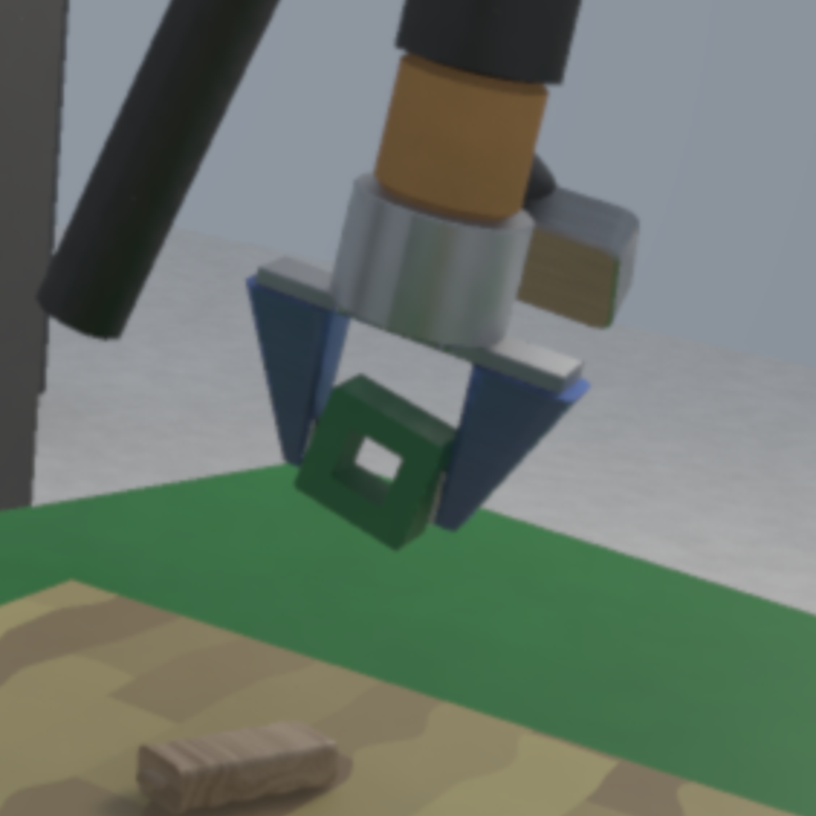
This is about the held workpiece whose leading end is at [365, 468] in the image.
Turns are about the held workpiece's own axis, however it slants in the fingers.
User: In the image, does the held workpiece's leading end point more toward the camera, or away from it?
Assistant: toward
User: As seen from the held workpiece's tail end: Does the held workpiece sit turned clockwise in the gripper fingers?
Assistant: no
